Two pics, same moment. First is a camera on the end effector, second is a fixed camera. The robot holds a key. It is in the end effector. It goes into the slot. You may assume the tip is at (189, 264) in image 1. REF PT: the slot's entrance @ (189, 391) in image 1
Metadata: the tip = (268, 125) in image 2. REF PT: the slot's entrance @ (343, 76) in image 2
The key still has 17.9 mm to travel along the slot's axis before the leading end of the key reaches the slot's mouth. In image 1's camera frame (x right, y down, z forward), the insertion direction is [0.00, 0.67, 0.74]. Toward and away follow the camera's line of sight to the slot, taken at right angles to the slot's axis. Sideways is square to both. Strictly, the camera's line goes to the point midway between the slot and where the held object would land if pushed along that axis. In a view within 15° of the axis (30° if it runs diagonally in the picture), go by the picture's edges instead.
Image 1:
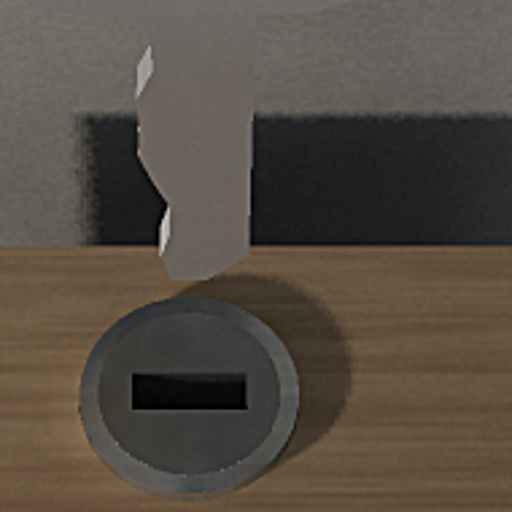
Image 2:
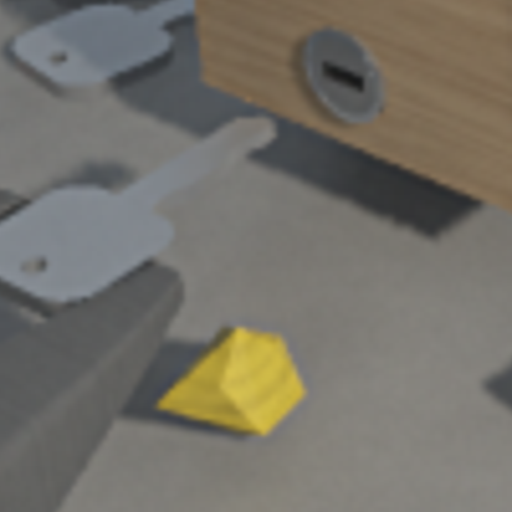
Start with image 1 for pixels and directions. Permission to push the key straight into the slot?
Yes. It's lined up and straight, so slide it straight in.
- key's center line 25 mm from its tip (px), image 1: (187, 46)
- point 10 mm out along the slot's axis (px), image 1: (189, 324)
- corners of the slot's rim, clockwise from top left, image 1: (132, 373), (246, 373), (247, 410), (131, 410)
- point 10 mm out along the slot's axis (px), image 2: (302, 102)
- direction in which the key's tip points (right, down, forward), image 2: [0.62, -0.42, 0.66]
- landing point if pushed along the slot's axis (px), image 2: (343, 77)
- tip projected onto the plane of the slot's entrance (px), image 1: (189, 389)

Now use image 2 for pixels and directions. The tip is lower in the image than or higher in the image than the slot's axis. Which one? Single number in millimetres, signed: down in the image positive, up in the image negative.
+0.2
